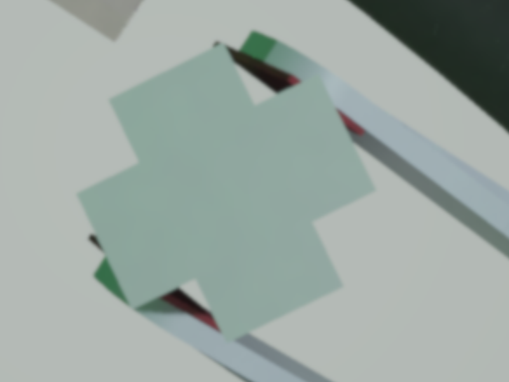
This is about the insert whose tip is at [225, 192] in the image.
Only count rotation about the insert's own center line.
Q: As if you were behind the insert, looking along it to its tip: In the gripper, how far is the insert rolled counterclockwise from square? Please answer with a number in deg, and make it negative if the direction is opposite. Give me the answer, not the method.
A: +31
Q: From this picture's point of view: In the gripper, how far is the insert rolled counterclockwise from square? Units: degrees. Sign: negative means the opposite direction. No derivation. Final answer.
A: -31
